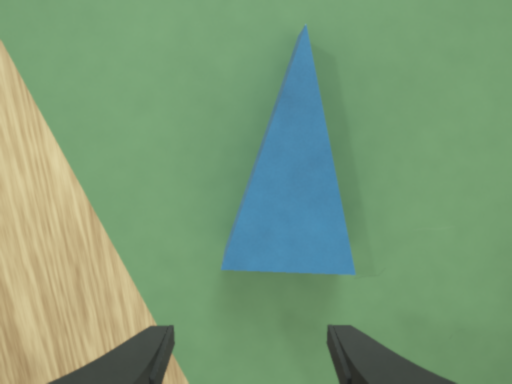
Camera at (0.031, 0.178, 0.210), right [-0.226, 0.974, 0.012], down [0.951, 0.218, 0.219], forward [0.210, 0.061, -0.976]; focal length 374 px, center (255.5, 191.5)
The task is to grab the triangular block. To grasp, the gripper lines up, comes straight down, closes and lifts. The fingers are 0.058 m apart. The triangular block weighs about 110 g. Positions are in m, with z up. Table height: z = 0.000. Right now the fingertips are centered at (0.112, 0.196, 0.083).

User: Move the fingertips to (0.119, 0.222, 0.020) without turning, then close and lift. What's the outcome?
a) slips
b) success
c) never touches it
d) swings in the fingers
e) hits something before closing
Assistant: c

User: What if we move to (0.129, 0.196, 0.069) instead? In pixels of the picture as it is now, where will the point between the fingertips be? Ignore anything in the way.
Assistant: (242, 347)

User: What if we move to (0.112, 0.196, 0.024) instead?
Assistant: (251, 269)

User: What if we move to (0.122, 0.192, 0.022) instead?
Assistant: (239, 282)

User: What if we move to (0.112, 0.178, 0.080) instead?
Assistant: (205, 321)
